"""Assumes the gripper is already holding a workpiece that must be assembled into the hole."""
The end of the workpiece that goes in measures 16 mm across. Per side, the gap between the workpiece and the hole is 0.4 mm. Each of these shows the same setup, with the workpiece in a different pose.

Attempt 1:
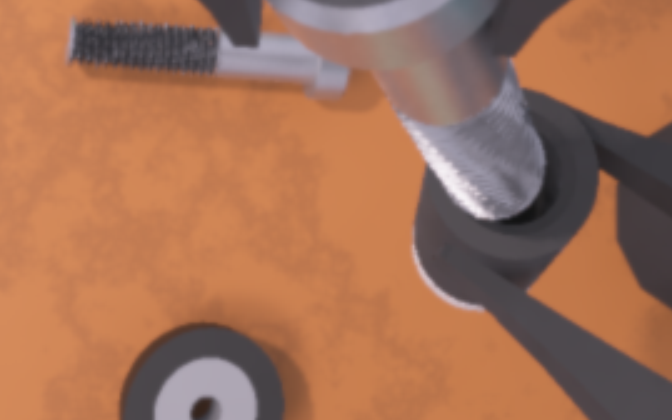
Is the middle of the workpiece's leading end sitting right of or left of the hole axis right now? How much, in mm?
left, 4.3 mm

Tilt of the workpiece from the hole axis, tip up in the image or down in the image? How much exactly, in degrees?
down, 3°

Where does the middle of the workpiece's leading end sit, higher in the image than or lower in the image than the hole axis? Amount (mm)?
lower, 2.7 mm
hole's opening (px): (513, 169)
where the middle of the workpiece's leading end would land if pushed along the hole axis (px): (487, 186)

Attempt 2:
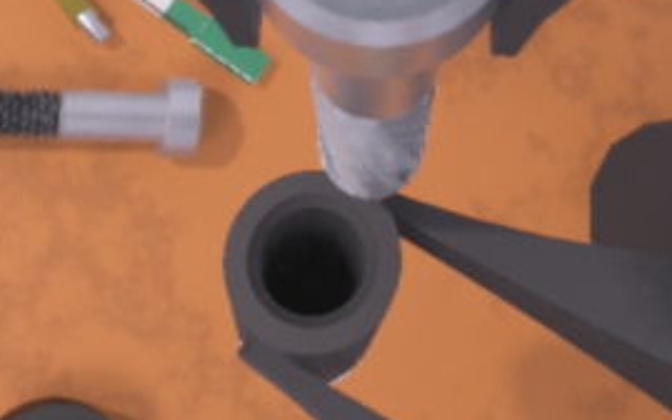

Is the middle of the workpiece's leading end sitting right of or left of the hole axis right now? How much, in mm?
right, 8.1 mm

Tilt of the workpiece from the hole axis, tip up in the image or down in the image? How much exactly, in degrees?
up, 1°

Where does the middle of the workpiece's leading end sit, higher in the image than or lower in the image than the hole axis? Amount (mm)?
higher, 14.2 mm
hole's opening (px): (313, 258)
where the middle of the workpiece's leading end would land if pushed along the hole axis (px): (366, 169)

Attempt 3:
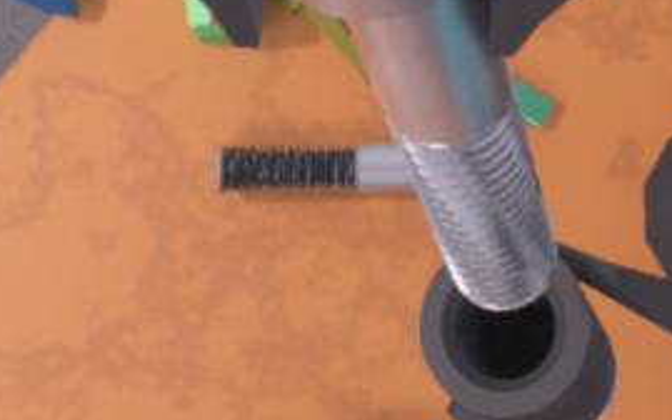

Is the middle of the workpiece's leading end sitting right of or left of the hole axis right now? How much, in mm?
right, 4.7 mm

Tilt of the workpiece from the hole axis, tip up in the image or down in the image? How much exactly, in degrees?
down, 14°

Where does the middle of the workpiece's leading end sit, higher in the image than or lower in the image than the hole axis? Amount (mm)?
higher, 4.6 mm
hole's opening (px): (503, 323)
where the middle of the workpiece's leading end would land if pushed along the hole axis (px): (530, 293)

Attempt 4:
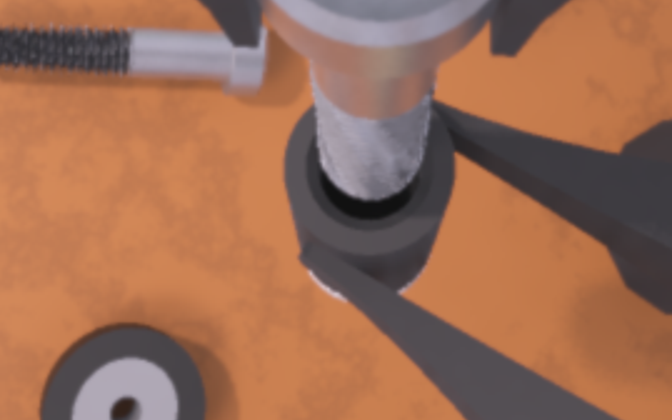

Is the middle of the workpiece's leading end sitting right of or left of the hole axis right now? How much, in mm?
right, 0.1 mm

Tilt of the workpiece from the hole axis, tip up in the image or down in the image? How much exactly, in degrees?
0°

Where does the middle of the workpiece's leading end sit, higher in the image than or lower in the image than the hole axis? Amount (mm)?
lower, 0.1 mm
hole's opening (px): (370, 165)
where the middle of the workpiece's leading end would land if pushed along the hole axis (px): (370, 165)

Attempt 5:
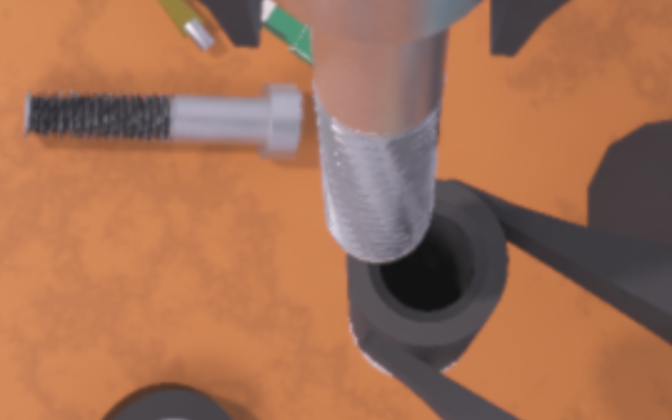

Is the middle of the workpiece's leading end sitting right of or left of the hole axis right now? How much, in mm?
left, 8.9 mm

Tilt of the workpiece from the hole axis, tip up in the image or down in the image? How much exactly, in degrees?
down, 9°

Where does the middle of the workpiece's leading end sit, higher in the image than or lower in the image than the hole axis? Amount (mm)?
higher, 1.4 mm
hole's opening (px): (427, 259)
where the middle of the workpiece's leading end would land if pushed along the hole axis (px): (375, 250)

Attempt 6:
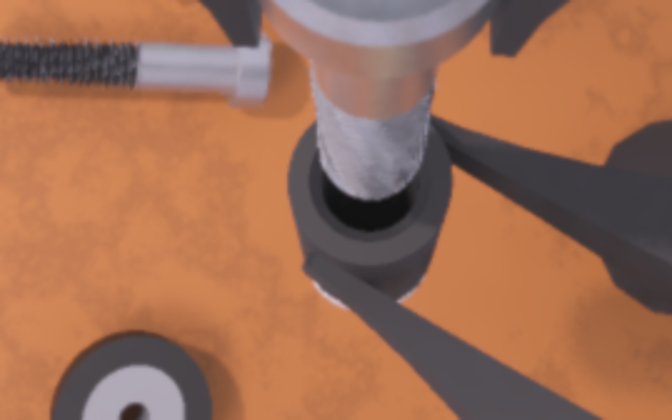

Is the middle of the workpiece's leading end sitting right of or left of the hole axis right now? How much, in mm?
0.0 mm

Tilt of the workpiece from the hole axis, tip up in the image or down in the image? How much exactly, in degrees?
0°

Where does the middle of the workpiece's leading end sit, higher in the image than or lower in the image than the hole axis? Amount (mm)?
0.0 mm
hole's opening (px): (370, 179)
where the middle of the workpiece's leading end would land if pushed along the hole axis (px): (370, 179)

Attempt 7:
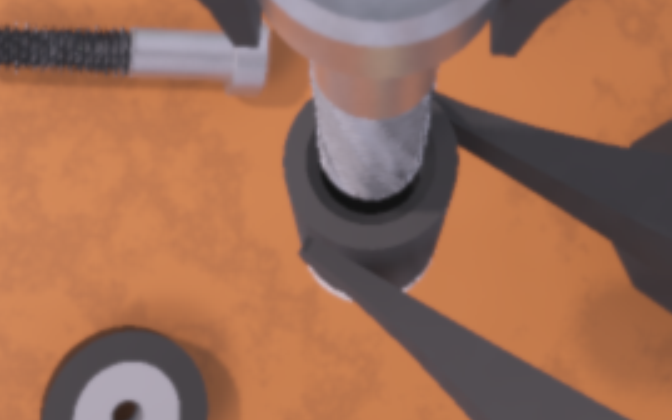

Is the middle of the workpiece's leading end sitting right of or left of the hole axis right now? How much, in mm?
0.0 mm

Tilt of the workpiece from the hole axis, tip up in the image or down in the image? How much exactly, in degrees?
0°

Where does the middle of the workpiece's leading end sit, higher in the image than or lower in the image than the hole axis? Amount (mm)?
lower, 0.2 mm
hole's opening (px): (371, 158)
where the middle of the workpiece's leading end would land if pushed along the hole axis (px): (371, 159)
